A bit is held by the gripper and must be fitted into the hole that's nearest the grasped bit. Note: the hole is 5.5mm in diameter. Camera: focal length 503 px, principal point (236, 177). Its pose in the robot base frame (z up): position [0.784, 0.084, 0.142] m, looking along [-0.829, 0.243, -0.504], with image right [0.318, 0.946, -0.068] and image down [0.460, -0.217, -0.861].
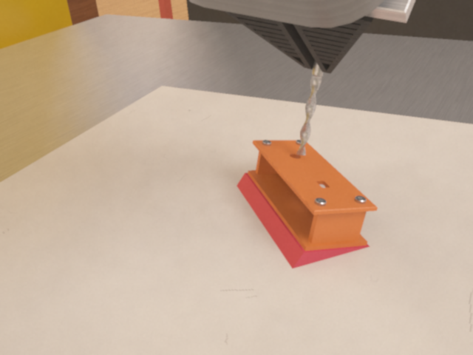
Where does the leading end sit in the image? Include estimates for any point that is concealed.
(300, 154)
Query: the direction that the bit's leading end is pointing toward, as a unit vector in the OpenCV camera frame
[-0.15, 0.93, 0.35]
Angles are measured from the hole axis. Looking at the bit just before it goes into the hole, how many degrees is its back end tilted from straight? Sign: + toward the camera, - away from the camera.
-6°
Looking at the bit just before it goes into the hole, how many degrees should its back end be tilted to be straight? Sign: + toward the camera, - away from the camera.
+6°
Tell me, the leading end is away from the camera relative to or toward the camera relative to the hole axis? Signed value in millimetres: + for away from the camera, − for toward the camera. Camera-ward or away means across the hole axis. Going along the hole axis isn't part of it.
-0.8
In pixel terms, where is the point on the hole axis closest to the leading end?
(296, 152)
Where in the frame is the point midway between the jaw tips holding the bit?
(321, 61)
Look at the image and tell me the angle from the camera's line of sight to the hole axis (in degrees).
67 deg
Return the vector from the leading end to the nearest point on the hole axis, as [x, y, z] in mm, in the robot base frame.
[-1.9, -1.7, 0.4]
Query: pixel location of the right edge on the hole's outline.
(300, 157)
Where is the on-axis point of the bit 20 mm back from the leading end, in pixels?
(308, 115)
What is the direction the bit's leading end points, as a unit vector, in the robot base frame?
[0.09, -0.26, -0.96]
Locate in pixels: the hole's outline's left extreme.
(290, 155)
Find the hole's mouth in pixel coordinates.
(295, 156)
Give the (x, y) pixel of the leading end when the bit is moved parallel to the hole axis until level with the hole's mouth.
(300, 157)
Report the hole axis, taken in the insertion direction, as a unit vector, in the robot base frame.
[0.00, -0.21, -0.98]
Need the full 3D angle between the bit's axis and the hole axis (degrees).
6 deg
